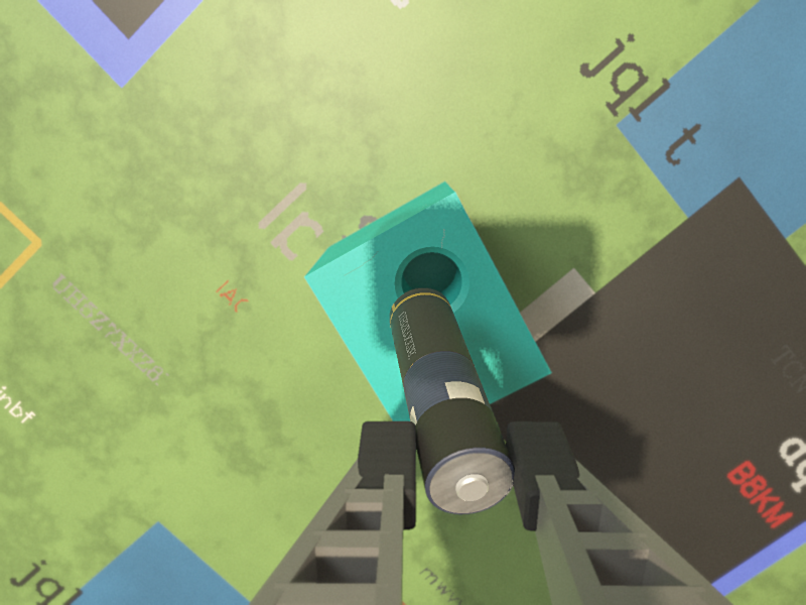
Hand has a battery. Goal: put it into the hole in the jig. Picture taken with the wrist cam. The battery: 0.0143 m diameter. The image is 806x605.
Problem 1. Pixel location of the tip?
[420, 315]
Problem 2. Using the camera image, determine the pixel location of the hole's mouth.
[431, 283]
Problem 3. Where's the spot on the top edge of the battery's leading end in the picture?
[422, 287]
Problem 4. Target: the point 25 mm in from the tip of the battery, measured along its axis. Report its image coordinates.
[440, 383]
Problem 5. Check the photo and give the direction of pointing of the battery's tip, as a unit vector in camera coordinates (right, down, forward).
[-0.13, -0.50, 0.85]
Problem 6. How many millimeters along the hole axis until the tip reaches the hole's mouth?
Can't tell exactly when looking along the axis: roughly 0 to 15 mm. A side view would help.
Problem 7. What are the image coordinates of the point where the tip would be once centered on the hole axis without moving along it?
[433, 294]
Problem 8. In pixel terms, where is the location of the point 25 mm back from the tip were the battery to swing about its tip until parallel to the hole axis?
[422, 352]
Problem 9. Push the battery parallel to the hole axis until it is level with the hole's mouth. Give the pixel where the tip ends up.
[419, 302]
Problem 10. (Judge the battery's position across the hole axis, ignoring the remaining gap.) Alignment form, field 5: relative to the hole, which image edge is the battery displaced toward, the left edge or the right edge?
Left edge
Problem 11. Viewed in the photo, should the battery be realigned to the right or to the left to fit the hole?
Right
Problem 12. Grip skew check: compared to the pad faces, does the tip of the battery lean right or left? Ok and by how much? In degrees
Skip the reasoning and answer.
8 degrees left
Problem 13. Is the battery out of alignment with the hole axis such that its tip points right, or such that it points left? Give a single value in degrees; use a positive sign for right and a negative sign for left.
-8
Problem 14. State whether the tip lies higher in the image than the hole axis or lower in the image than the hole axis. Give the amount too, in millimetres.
4.7 mm lower
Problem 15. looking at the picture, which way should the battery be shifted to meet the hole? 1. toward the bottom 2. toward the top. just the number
2
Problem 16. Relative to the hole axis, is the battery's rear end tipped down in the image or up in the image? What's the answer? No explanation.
Down
